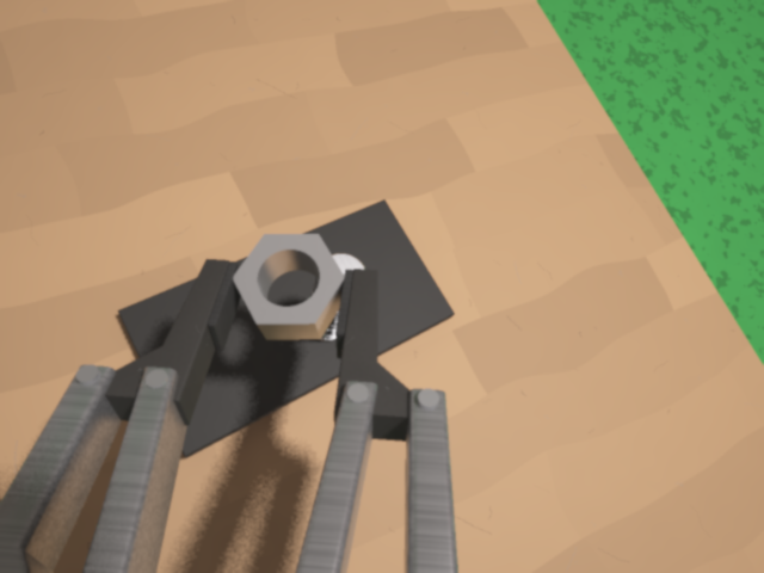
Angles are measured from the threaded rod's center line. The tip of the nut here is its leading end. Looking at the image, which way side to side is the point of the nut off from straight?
Right
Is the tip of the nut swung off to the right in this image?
Yes.
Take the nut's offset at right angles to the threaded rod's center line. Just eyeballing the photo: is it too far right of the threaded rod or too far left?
It's too far left.
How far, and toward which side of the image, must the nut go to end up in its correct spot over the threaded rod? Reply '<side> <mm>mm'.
right 11mm
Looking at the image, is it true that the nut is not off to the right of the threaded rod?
Yes
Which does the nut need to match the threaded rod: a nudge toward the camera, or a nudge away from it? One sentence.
It needs a nudge away from the camera.
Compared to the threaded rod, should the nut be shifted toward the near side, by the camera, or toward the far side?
Toward the far side, 13 mm.
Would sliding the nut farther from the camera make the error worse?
No
